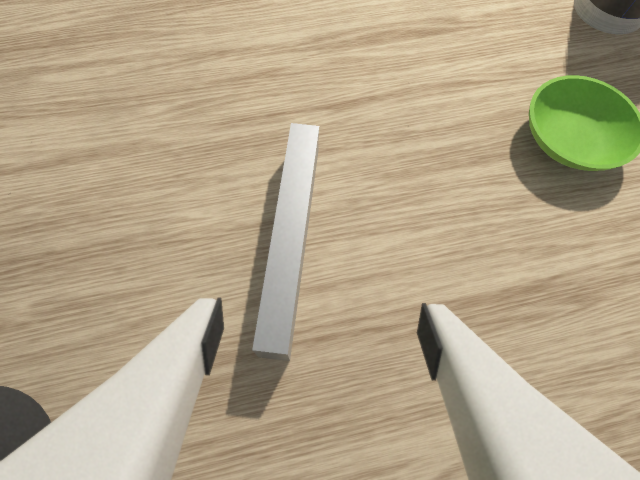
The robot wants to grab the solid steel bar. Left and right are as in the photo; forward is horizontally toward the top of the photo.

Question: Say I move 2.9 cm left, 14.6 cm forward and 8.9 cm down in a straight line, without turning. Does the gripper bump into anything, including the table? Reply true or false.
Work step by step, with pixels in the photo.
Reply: Path of the gripper's tip: (321, 315) to (270, 115)
Height above the table: 13.1 cm to 4.2 cm
Nothing is in the way.
Answer: false
